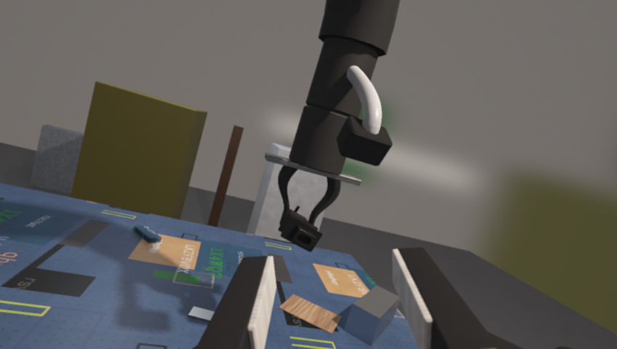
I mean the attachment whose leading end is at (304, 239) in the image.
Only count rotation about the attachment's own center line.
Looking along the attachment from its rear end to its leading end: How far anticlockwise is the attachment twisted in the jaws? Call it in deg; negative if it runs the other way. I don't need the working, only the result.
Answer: 16.2
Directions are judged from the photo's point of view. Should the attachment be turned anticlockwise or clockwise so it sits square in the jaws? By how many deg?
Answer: Anticlockwise, 16.2 deg
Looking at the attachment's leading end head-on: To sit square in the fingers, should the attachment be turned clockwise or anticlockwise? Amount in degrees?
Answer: Anticlockwise, 16.2 deg
